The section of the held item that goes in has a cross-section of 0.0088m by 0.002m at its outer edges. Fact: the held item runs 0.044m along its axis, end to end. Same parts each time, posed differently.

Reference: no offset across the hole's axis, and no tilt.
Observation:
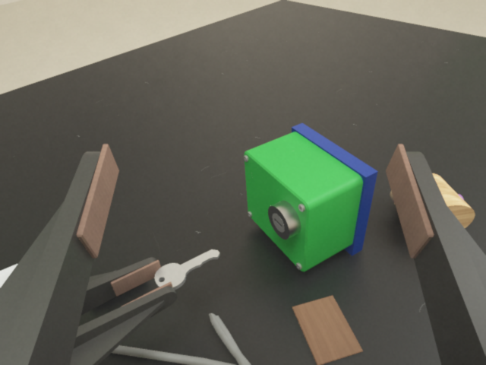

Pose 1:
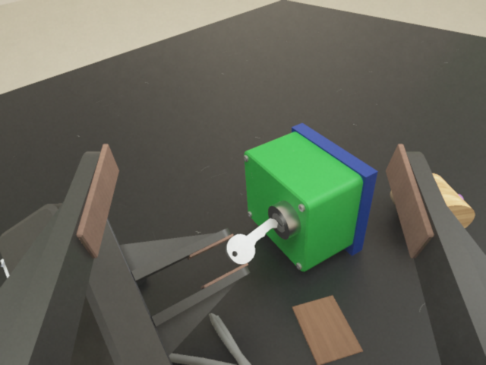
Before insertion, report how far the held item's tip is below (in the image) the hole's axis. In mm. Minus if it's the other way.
-1.4
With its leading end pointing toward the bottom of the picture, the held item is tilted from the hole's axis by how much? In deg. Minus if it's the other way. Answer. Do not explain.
-9.5
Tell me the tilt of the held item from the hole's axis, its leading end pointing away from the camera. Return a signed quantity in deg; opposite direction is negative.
7.9
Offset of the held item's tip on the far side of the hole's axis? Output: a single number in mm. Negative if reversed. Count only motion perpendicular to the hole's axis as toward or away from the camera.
-2.7
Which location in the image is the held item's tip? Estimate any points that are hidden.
(276, 221)
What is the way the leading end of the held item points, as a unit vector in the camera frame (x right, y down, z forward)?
[0.72, -0.47, 0.51]

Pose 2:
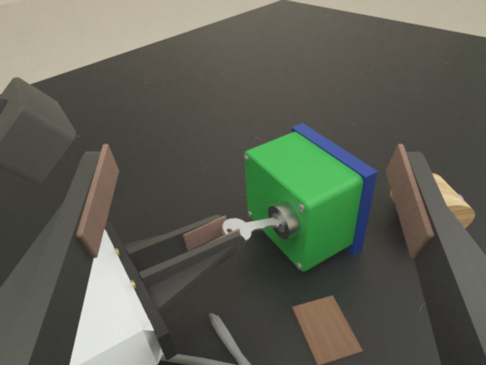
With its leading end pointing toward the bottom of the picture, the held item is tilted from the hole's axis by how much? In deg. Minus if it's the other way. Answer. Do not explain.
12.6
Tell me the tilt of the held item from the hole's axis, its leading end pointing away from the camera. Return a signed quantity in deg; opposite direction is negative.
12.6
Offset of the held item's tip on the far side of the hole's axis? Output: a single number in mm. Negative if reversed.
-1.9
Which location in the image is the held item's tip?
(278, 222)
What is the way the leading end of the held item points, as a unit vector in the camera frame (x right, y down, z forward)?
[0.85, -0.10, 0.52]

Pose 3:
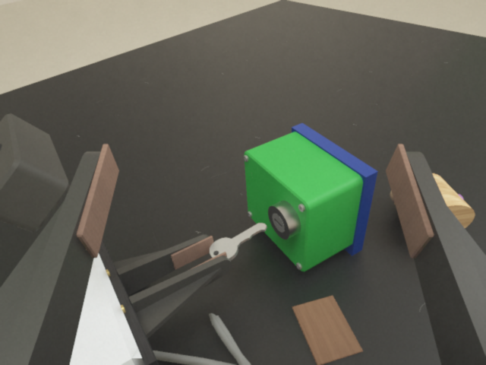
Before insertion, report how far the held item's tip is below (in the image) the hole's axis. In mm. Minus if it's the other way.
-2.3
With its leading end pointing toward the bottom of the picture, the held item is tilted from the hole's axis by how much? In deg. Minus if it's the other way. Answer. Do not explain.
-3.8
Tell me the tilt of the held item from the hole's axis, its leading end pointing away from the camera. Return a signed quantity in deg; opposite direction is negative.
-5.9
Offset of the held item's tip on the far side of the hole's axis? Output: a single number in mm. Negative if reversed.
3.6
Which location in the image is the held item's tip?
(265, 225)
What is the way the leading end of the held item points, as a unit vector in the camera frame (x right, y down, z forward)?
[0.84, -0.45, 0.29]

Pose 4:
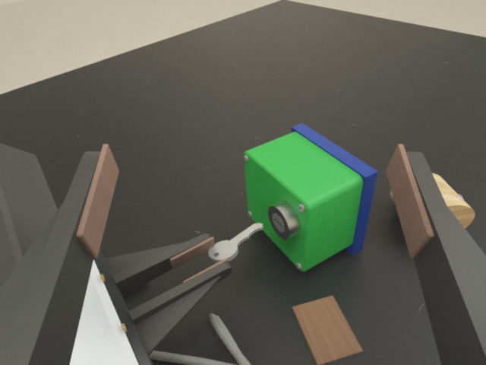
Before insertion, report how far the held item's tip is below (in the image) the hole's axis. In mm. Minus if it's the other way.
-4.0
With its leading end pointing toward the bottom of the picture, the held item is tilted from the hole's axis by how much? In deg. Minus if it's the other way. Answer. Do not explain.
-7.7
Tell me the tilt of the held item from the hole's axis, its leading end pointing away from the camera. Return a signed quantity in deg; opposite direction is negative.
6.0
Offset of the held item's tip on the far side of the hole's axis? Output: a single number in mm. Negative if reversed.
1.0
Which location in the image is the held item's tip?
(261, 224)
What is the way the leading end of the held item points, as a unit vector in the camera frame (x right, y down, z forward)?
[0.75, -0.45, 0.48]

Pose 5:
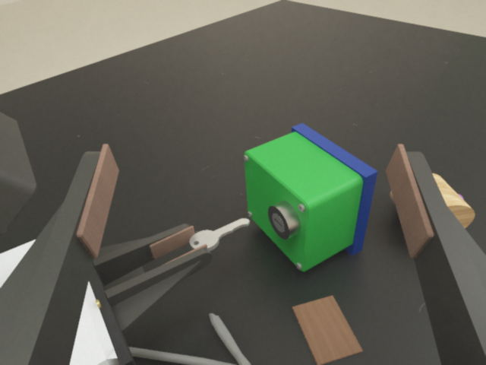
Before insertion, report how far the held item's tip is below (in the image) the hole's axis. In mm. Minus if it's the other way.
-10.3
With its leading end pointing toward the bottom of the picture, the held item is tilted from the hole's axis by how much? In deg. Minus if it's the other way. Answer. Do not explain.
1.1
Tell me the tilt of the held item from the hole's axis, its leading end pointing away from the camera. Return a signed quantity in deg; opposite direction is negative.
-0.1
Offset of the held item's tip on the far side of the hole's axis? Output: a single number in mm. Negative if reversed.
2.9
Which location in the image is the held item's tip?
(248, 220)
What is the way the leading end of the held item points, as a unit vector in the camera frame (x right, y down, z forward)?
[0.86, -0.35, 0.37]

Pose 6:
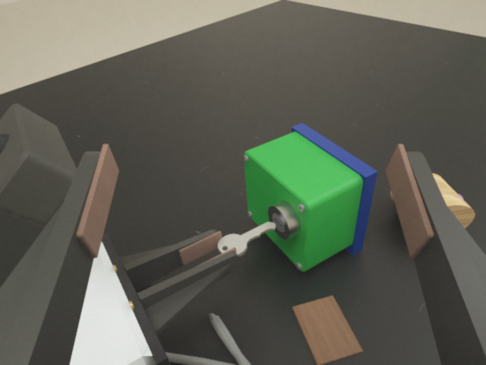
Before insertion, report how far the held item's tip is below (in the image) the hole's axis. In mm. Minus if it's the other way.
0.1
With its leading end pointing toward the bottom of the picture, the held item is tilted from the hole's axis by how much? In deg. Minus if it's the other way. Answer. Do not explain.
-0.1
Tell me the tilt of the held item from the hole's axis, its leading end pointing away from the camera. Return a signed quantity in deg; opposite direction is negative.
0.4
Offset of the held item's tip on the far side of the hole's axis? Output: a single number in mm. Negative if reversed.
0.0
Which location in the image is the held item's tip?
(274, 224)
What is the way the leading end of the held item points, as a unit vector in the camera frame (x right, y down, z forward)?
[0.85, -0.37, 0.38]
